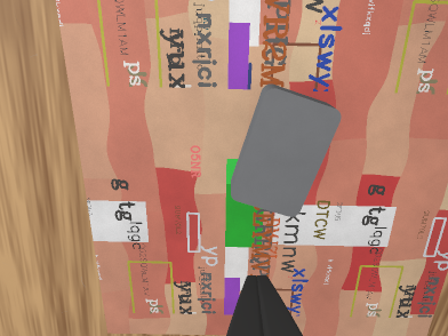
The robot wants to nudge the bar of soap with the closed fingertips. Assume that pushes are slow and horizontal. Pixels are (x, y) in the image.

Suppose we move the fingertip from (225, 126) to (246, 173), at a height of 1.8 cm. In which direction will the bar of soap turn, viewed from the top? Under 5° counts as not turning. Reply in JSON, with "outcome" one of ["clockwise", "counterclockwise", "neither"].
{"outcome": "counterclockwise"}
